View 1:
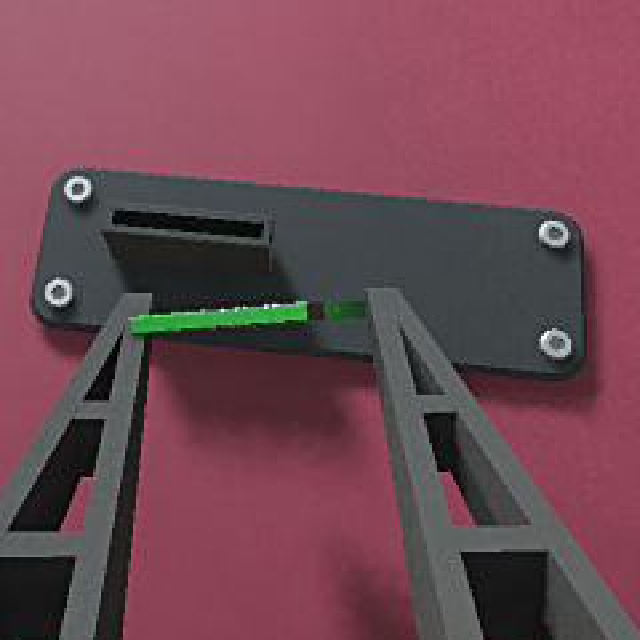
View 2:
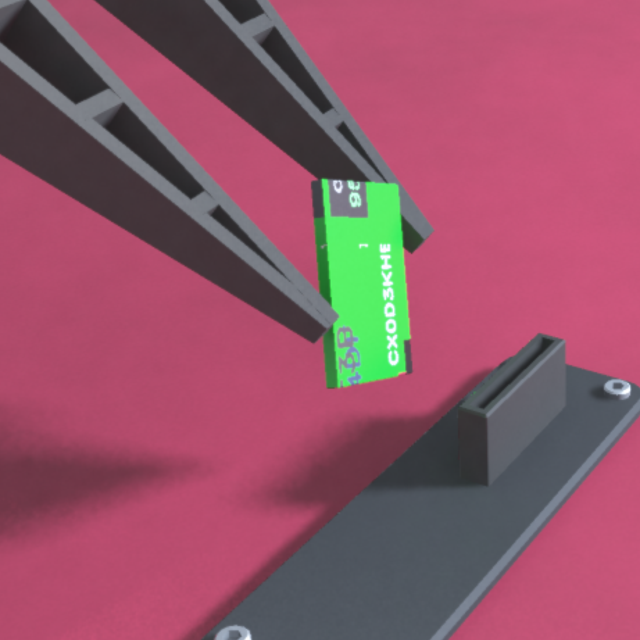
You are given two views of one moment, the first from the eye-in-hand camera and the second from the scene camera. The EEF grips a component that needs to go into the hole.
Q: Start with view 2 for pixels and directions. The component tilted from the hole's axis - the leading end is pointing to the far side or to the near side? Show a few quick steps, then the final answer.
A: If it were straight, the component would be seen about 58° from end-on
It's seen about 87° from end-on
Its back end leans 87 - 58 = 29° to the far side, so its leading end points to the near side
Answer: Near side
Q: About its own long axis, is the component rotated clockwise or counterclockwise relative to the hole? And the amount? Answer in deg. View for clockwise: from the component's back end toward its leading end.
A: Counterclockwise, 7°
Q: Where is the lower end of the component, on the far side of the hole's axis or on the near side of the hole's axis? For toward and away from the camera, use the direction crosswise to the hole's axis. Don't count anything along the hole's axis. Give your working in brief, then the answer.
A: View 2: leading end at (371, 380), hole at (514, 371)
View 1: leading end at (307, 315), hole at (187, 223)
Let g be the gap along the axis, d the offset away from view 2's camera, and s the offset to the right in view 2
s ≈ -23.3 mm
In view 2 it looks -1.0 mm out along the axis: 0.85 g + 0.53 d + 0.03 s = -1.0
In view 1 it looks 15.4 mm across the axis (right is positive): -0.96 d - 0.29 s = 15.4
Solving: g = 5.3 mm, d = -9.0 mm
Answer: Near side
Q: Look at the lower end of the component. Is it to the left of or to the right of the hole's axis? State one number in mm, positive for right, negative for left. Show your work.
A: Leading end at (371, 380), hole at (514, 371)
Gap along the axis ≈ 5.2 mm
Pushed straight in, it lands at (373, 408)
Its miss has a component of 141.7 px left
Scale that way ≈ 6.07 px/mm
Offset = 141.7 / 6.07 = 23.3 mm
Answer: -23.3
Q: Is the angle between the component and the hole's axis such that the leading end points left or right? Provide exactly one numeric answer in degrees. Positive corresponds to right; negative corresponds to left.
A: 3
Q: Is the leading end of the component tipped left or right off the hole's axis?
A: Right
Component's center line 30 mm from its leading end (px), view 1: (221, 318)
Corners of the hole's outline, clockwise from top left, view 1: (113, 208), (264, 223), (262, 239), (111, 224)
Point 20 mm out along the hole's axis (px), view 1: (178, 174)
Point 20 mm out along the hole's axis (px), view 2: (512, 266)
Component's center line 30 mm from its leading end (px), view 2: (357, 194)
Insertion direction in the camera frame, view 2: [-0.01, 0.91, 0.41]
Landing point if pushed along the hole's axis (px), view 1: (305, 324)
